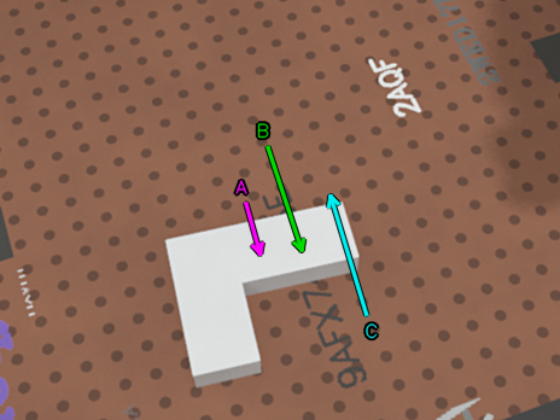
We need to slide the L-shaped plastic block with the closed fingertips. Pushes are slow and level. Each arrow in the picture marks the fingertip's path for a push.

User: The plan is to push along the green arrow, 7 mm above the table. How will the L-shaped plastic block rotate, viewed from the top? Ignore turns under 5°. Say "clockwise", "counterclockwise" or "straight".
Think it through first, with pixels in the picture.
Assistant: The push goes from [267, 147] to [301, 250].
In the picture, it goes mostly down.
The center of mass is at [249, 279].
The push's line passes right of the center of mass.
Pushing down, right of the center of mass, turns it clockwise.
Answer: clockwise
